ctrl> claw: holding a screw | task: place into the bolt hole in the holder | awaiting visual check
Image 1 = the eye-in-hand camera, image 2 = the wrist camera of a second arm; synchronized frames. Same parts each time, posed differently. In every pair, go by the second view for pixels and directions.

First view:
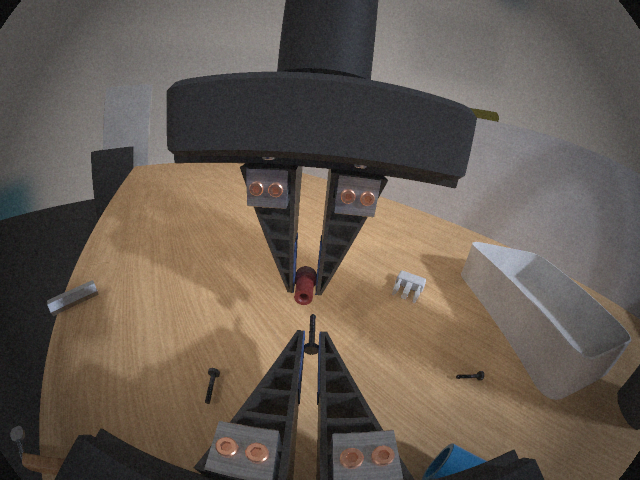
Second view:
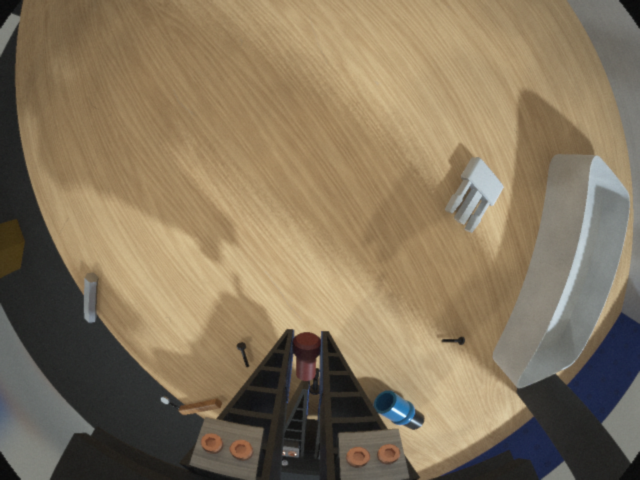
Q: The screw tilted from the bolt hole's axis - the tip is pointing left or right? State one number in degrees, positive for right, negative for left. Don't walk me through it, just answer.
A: 0
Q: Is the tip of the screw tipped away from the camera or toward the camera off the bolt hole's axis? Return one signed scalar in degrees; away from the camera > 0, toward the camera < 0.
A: -7
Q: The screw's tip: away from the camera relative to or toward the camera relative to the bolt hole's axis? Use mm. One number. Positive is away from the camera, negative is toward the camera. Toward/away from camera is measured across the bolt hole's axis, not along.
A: 8
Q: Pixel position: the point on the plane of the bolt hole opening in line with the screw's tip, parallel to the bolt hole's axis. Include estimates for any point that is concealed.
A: [317, 364]

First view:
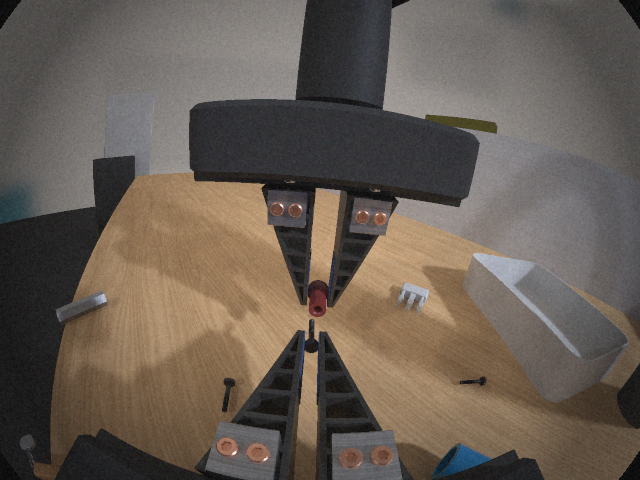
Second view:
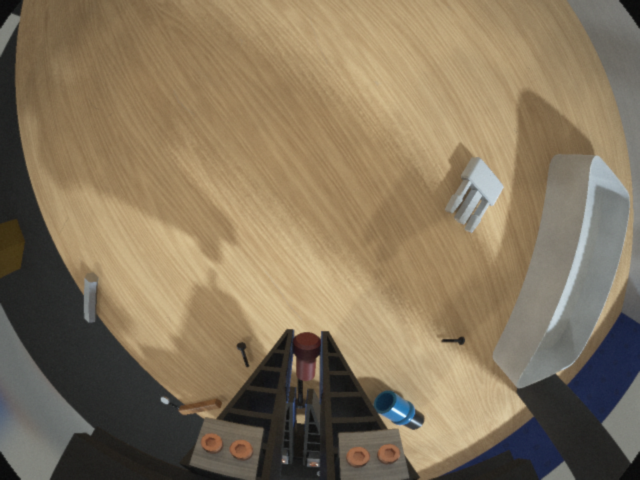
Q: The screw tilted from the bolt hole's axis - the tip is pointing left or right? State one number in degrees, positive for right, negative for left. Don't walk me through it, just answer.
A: -1
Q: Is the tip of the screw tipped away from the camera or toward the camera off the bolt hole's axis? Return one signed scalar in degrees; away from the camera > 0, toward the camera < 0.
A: 6
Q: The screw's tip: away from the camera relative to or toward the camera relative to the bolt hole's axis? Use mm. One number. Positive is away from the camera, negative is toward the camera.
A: 3
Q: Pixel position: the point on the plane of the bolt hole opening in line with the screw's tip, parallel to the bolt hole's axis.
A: [300, 369]

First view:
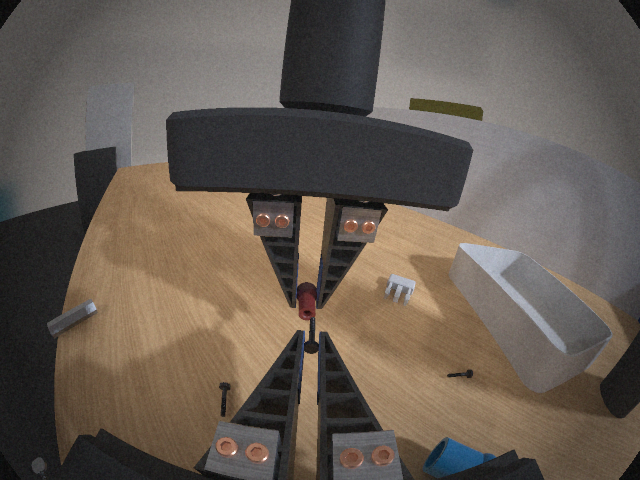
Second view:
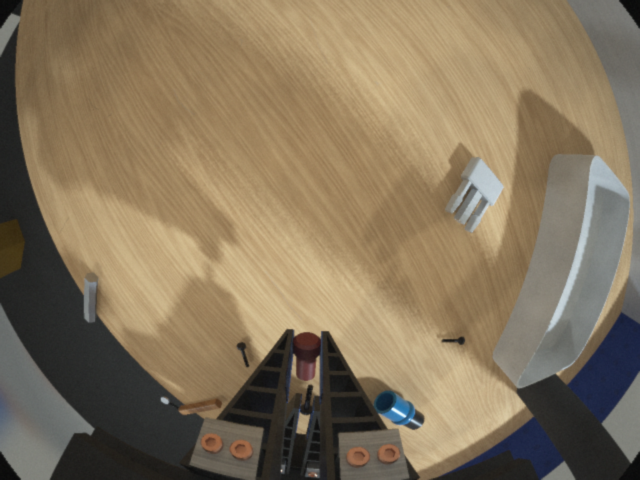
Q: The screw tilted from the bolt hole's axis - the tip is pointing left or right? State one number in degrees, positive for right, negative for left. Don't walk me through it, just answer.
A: 4
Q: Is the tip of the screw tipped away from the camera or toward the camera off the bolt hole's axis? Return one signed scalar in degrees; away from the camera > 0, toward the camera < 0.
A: 3
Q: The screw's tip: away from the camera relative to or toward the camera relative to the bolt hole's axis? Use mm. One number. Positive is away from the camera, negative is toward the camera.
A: -3
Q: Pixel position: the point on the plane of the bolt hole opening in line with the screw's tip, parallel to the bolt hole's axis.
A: [311, 378]

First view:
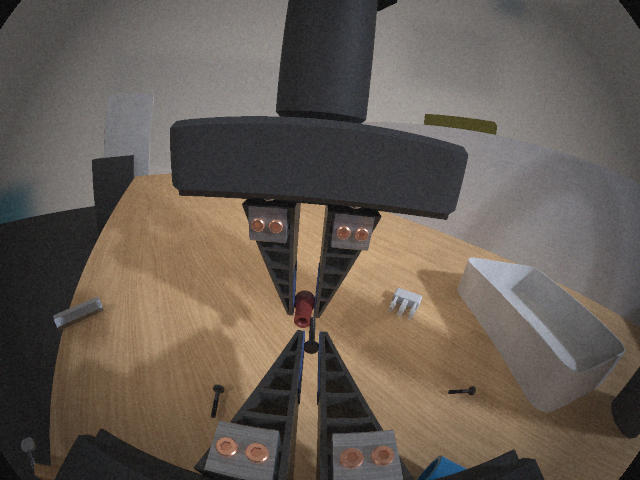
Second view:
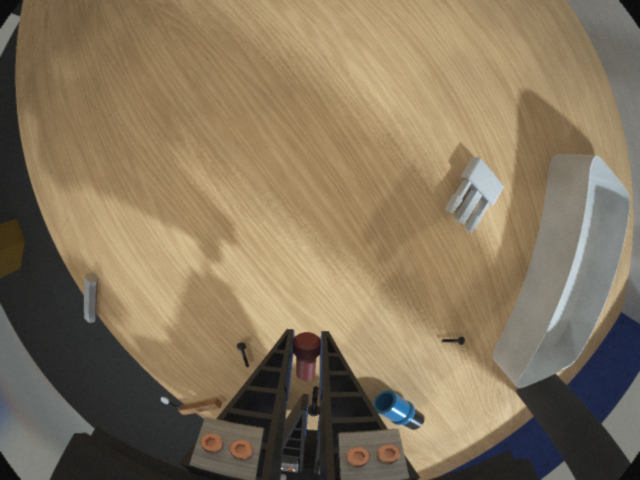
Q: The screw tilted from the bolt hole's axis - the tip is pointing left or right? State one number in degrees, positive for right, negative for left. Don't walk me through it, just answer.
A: 0
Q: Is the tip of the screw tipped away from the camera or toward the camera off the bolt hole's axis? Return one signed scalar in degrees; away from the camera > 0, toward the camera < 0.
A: 0
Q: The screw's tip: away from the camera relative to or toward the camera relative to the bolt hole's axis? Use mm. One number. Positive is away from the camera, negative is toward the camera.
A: -6
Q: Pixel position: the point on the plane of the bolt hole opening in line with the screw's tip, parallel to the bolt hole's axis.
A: [316, 383]

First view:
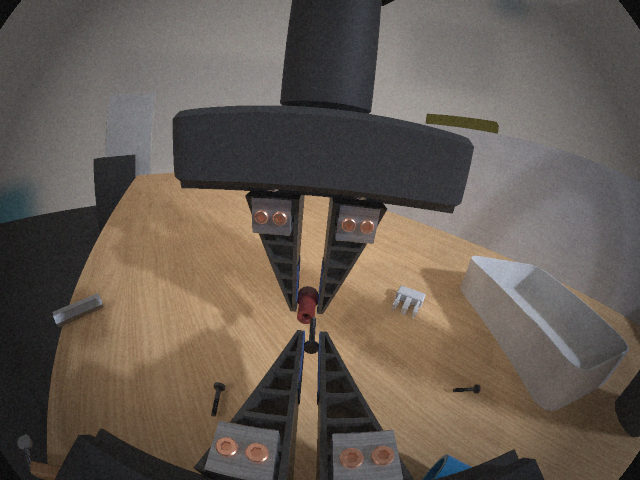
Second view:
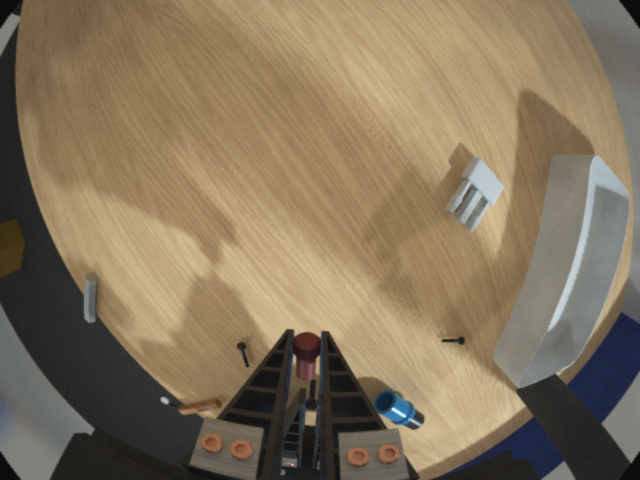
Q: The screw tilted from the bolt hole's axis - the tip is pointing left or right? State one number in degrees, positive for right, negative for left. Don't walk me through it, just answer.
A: 0
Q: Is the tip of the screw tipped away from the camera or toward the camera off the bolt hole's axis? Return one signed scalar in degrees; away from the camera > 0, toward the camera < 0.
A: 0
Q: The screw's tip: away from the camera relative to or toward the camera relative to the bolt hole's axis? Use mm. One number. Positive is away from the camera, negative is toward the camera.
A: -2
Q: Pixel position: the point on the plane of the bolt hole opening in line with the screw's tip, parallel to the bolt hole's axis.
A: [313, 377]

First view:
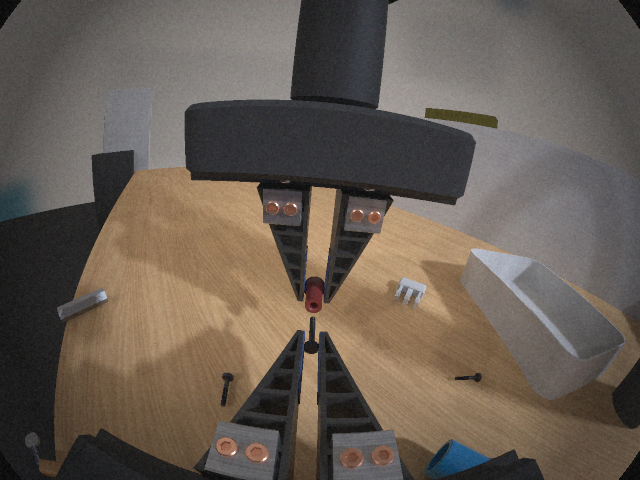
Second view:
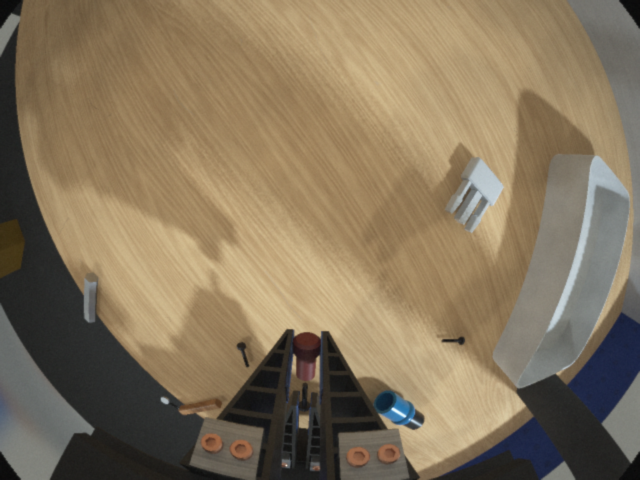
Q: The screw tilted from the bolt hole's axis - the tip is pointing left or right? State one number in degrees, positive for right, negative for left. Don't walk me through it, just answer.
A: 0
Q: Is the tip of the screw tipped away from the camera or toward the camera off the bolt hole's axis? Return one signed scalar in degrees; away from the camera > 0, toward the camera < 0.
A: 0
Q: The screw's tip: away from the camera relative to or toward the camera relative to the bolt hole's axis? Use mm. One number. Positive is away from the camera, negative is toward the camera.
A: 1
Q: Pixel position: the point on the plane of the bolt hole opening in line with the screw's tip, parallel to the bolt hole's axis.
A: [305, 373]
